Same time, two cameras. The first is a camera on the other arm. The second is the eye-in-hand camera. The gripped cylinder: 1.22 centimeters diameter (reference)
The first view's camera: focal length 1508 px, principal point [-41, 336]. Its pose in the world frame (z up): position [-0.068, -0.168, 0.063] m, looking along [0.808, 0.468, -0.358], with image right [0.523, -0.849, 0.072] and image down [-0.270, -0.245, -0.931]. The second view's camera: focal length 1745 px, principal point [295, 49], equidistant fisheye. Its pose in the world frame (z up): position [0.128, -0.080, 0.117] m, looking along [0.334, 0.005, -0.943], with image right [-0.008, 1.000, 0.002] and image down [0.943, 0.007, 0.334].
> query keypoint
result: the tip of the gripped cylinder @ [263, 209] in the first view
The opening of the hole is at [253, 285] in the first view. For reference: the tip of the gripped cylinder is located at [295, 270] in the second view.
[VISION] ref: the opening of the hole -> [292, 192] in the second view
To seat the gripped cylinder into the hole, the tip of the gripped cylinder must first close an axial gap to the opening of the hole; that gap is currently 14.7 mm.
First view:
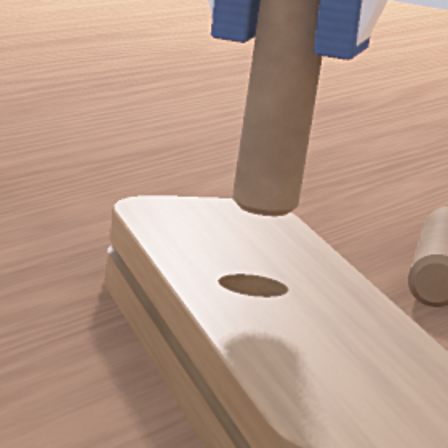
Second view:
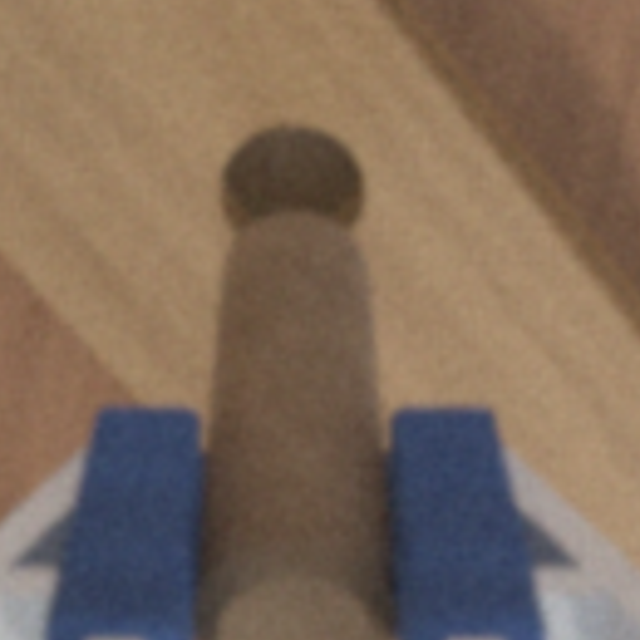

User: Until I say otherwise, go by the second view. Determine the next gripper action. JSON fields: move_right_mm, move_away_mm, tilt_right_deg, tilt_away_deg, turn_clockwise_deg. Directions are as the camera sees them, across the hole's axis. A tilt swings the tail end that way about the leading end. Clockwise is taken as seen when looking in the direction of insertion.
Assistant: {"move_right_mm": -0.3, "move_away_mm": -0.4, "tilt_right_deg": 0, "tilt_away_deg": 0, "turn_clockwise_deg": 0}
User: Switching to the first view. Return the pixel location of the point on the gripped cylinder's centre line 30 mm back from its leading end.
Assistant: [288, 46]
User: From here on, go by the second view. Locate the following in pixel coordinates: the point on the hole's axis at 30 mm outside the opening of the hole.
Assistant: [292, 358]
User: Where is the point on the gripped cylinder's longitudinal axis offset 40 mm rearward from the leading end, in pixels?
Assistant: [295, 561]
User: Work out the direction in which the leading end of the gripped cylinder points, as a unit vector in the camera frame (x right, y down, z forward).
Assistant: [0.00, -0.34, 0.94]
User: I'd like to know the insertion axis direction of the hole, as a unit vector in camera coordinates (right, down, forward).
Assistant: [0.00, -0.33, 0.94]
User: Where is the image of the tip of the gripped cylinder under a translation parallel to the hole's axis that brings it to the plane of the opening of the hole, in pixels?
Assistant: [295, 196]
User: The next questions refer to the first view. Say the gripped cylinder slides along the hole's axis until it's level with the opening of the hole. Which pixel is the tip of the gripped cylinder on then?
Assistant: [252, 284]
